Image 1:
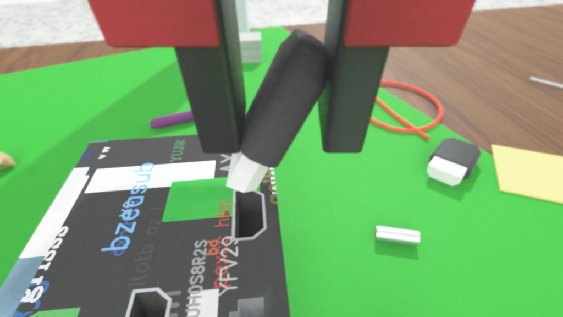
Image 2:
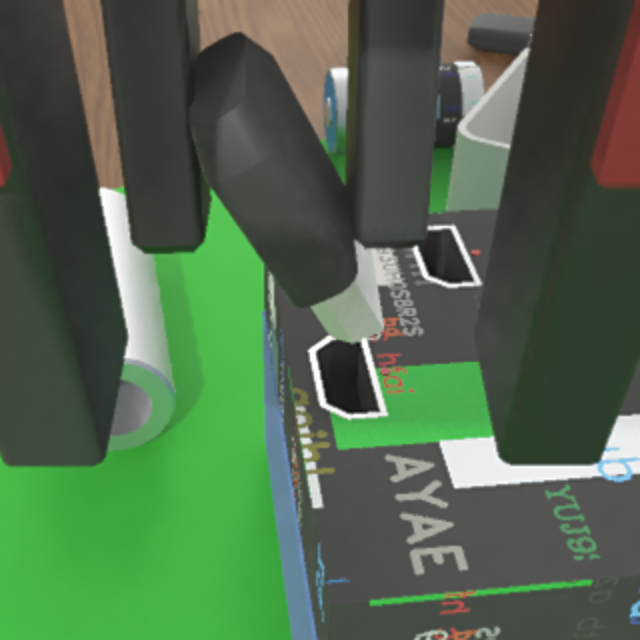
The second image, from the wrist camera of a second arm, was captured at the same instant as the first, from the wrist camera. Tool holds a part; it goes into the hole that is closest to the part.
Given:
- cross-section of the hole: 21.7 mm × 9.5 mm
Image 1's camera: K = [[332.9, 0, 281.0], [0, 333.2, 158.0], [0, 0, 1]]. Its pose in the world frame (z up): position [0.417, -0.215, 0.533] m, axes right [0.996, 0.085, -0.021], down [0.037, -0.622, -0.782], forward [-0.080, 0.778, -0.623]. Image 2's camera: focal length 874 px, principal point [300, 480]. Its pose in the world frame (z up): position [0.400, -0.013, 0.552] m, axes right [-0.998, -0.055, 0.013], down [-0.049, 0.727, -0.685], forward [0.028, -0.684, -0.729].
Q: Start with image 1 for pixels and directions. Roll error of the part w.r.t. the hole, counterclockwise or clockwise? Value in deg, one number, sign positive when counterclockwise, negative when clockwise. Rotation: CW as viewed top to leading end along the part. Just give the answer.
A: -5
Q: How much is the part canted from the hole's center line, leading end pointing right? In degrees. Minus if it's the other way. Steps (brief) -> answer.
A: Leading end at [243, 171]
30 mm back along its center line: [287, 89]
If it were straight, that would be at [232, 83]
The difference has a component of 54.1 px right
At about 3.75 px/mm, that's 54.1 / 3.75 = 14.4 mm
Its top leans asin(14.4 / 30) = 29° that way, so its leading end points left
Final answer: -29
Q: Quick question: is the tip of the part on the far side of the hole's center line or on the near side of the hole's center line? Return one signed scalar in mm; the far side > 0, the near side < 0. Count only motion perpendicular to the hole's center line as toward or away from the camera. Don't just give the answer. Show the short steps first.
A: Image 1: leading end at [243, 171], hole at [248, 212]
Image 2: leading end at [353, 297], hole at [345, 375]
Let g be the gap along the axis, d the offset away from image 1's camera, and s the offset to the right in image 1
s ≈ -0.2 mm
In image 1 it looks 12.9 mm out along the axis: 0.68 g + 0.73 d = 12.9
In image 2 it looks 13.1 mm out along the axis: 0.77 g - 0.62 d - 0.17 s = 13.1
Solving: g = 17.8 mm, d = 1.1 mm
Final answer: 1.1
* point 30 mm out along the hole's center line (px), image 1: [240, 141]
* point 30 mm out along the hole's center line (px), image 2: [354, 230]
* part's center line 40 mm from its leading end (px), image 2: [232, 101]
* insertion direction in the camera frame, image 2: [-0.01, 0.68, 0.73]
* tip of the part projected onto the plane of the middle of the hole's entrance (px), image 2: [347, 378]
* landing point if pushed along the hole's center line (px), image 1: [248, 209]
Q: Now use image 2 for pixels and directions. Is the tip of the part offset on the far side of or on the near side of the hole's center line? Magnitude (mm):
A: near side, 0.9 mm
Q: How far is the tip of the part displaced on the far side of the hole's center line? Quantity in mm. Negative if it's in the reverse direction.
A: -0.9
